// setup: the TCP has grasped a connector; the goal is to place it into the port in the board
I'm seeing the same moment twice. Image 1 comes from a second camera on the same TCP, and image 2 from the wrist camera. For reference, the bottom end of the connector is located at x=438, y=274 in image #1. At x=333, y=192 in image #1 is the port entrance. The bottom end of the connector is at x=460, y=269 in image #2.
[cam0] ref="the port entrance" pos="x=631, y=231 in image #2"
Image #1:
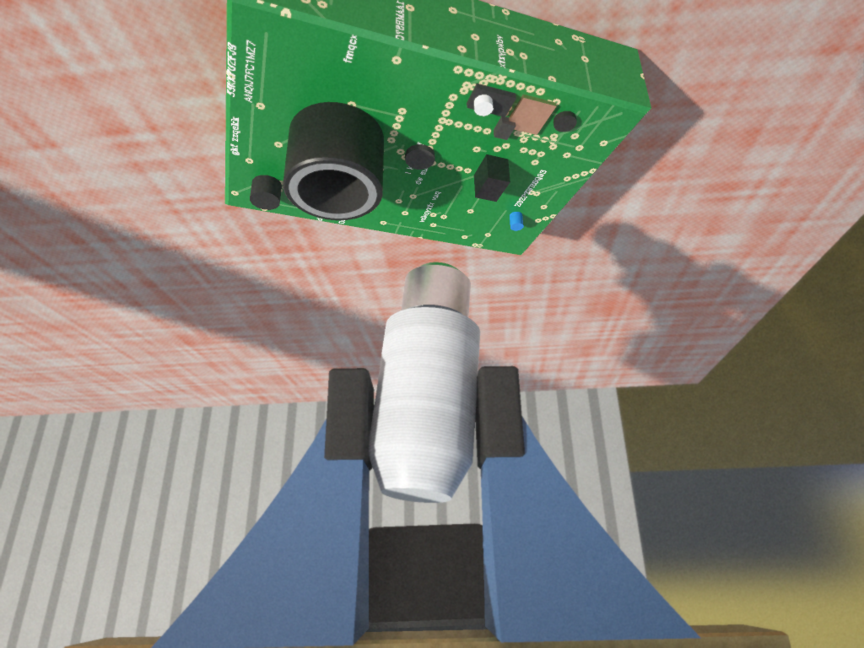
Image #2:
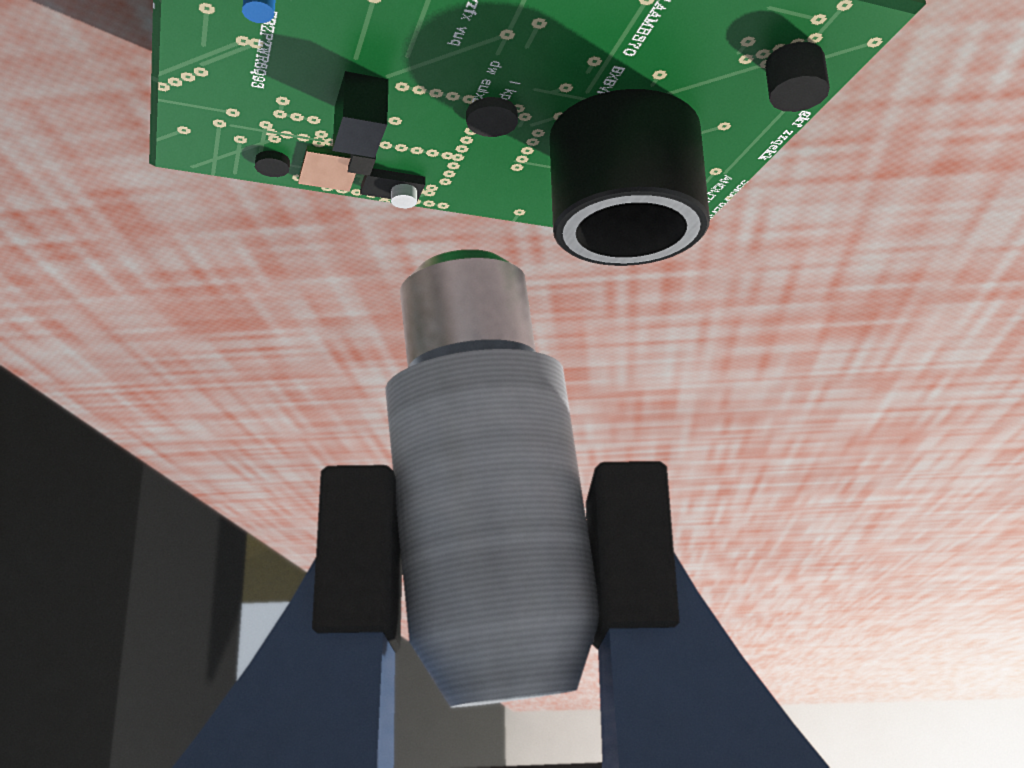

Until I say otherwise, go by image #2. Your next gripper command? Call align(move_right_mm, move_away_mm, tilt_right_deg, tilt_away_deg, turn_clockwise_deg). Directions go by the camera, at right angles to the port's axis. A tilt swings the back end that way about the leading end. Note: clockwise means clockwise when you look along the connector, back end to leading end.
align(21.3, 14.9, -6, -3, 0)
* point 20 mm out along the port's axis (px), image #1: x=327, y=275
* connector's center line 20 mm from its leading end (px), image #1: x=430, y=356
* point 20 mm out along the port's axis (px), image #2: x=640, y=370
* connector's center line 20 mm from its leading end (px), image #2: x=481, y=433
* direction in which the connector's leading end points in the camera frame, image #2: [-0.13, -0.94, 0.32]
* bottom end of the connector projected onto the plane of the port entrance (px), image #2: x=460, y=177
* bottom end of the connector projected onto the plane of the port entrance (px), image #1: x=437, y=228
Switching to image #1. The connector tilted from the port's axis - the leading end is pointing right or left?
right
